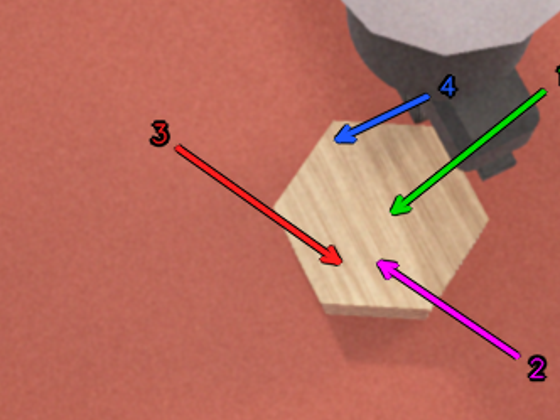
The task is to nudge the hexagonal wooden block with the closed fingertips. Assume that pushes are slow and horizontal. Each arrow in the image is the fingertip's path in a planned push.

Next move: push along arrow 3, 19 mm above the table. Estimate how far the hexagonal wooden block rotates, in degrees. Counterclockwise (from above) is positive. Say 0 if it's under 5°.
34

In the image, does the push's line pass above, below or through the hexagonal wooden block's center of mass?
Below it

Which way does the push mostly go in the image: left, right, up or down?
right
